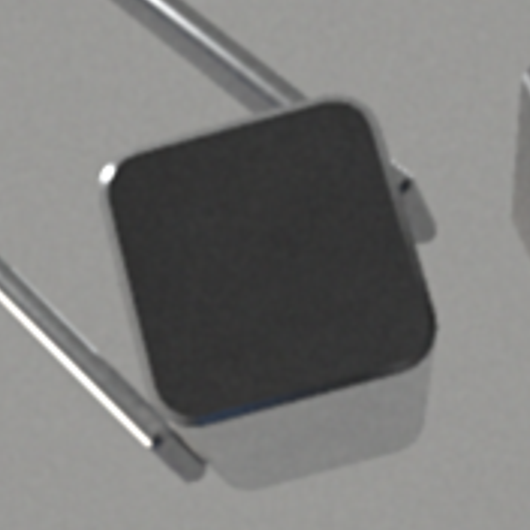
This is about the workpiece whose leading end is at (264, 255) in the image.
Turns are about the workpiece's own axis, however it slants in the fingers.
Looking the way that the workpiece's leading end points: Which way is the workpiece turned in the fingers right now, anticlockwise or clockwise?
Anticlockwise

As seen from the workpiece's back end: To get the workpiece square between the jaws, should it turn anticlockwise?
No

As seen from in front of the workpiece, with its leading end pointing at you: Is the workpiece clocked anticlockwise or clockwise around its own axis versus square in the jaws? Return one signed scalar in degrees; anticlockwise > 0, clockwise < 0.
-31

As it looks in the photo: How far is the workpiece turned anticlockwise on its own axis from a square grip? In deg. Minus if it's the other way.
-31
